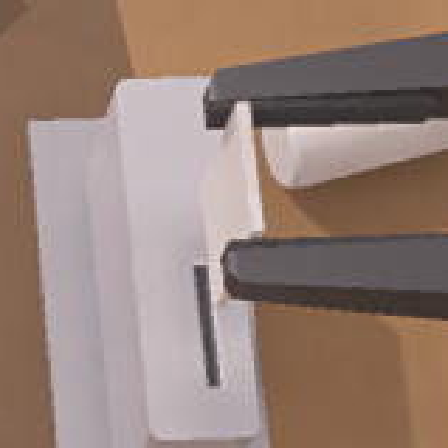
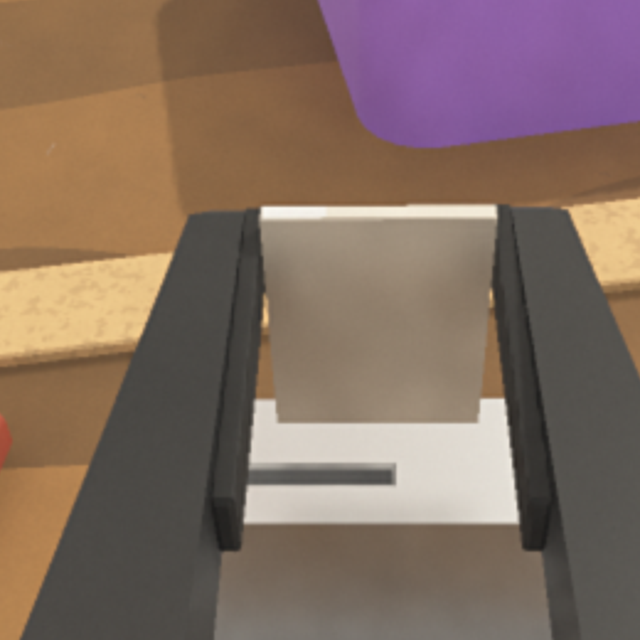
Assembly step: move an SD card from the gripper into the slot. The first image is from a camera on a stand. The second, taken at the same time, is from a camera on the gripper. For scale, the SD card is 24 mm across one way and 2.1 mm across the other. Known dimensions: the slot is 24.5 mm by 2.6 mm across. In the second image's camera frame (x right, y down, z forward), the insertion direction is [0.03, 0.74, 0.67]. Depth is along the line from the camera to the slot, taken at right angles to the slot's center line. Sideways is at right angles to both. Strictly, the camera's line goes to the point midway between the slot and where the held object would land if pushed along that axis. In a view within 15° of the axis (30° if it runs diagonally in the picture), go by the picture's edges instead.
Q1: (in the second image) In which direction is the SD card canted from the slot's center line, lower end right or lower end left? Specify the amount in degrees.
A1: left, 0.4°
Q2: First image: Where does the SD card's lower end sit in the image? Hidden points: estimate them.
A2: (212, 247)
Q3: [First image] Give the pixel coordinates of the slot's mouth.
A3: (208, 324)
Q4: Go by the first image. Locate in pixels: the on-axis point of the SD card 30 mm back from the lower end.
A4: (248, 171)
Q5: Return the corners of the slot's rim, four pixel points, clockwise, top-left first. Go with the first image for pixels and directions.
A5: (194, 263), (208, 263), (222, 386), (208, 386)
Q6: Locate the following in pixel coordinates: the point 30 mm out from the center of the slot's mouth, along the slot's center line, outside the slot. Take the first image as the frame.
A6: (242, 255)
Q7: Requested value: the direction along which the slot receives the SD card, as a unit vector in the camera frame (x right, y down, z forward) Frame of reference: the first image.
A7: [0.01, 0.33, 0.94]
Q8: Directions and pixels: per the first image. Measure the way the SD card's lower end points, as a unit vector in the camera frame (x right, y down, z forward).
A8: [0.00, 0.34, 0.94]
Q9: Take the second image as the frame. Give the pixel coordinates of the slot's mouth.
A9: (295, 474)
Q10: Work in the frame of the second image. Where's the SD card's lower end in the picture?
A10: (377, 417)
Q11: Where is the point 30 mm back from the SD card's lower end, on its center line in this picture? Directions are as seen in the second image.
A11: (377, 226)
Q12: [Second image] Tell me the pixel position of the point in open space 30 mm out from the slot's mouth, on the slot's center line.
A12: (280, 302)
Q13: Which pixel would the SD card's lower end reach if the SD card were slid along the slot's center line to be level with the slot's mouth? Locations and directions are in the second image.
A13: (377, 473)
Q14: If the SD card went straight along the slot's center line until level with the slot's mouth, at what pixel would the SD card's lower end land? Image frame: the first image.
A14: (201, 272)
